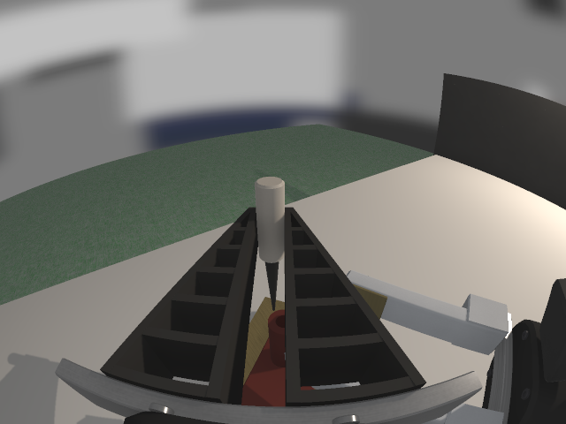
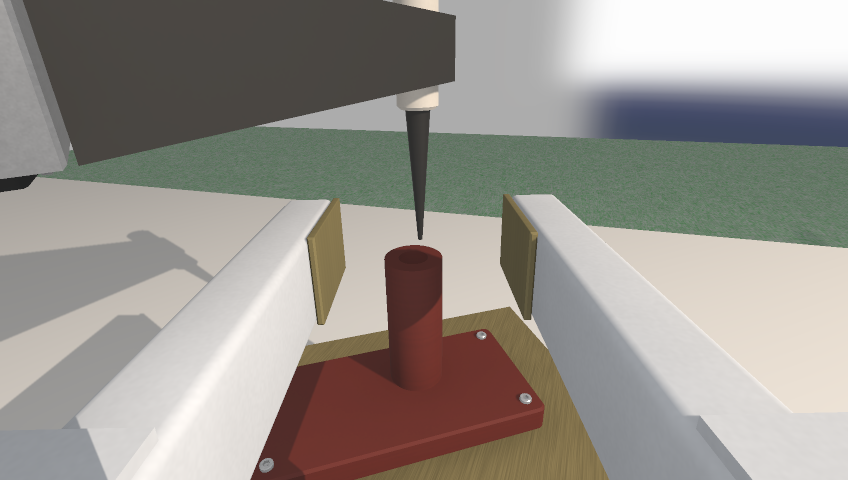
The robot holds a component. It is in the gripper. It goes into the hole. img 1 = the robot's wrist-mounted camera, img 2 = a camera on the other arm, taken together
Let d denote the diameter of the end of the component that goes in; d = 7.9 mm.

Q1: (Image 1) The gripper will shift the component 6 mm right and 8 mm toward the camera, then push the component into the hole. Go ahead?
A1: Yes. It's already straight, so go ahead.
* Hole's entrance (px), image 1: [283, 321]
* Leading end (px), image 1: [273, 309]
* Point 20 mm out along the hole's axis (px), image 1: [283, 301]
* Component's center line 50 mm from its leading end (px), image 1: [271, 247]
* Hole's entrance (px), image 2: [413, 257]
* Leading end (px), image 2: [420, 239]
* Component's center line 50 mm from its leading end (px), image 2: [417, 90]
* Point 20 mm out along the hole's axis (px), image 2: [411, 200]
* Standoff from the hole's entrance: 2 mm
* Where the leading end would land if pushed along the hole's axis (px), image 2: [420, 245]
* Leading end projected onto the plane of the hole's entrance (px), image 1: [273, 312]
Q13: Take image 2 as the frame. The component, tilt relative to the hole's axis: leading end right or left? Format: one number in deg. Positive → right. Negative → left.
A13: 0
